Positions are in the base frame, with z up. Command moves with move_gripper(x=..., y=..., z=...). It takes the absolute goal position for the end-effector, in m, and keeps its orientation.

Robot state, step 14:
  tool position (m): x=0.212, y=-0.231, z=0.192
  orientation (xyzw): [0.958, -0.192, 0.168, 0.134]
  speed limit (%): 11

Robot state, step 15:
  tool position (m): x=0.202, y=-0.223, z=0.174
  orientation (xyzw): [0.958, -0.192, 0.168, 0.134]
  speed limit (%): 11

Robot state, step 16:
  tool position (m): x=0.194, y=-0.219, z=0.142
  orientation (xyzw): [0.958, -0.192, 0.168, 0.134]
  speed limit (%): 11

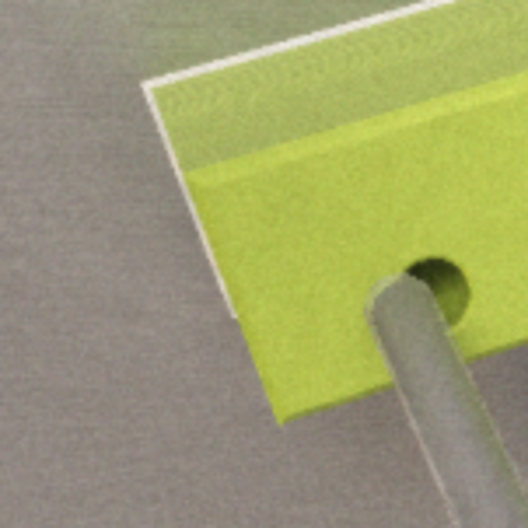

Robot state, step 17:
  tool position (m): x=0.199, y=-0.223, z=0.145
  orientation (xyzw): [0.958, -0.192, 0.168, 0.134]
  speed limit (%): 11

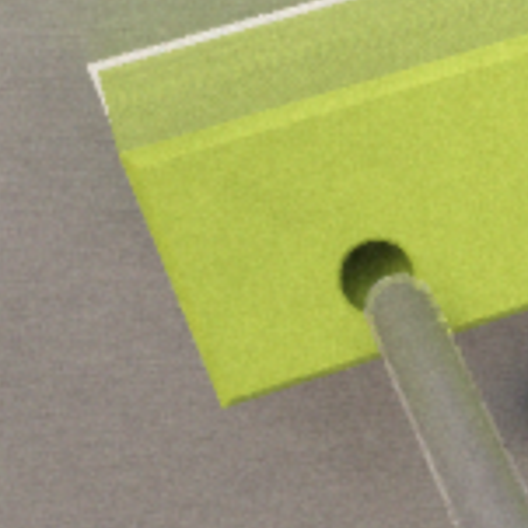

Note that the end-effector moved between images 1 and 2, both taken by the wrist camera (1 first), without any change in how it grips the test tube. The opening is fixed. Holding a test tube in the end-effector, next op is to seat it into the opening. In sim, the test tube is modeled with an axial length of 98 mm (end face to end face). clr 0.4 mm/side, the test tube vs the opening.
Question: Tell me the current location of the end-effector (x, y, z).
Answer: x=0.199, y=-0.223, z=0.145
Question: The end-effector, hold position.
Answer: move_gripper(x=0.199, y=-0.223, z=0.145)
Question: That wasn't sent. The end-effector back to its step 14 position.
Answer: move_gripper(x=0.212, y=-0.231, z=0.192)
